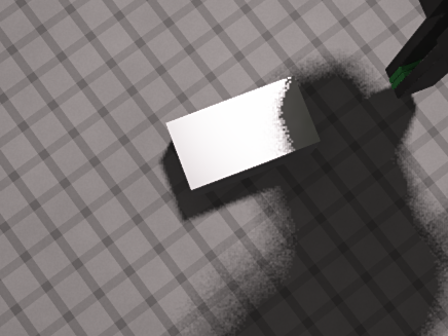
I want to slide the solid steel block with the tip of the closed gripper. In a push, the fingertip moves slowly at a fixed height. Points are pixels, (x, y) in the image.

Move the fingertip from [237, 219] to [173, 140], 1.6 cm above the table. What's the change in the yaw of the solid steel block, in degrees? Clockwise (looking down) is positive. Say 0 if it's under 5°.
46
